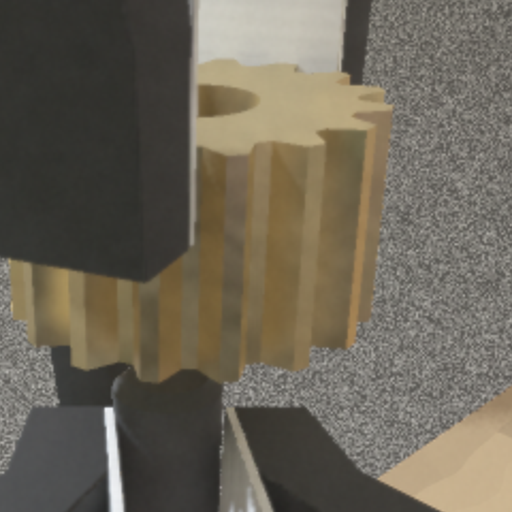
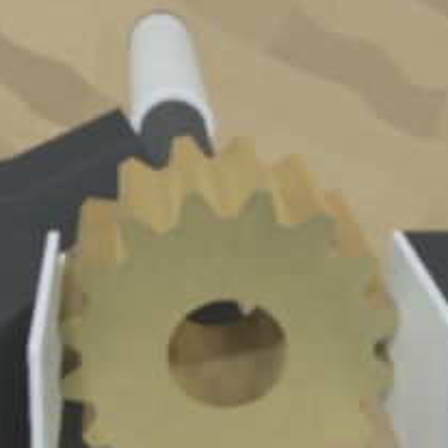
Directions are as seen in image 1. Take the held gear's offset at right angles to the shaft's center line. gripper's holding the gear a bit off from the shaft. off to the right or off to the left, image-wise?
to the right

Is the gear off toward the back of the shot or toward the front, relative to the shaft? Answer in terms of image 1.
Toward the back
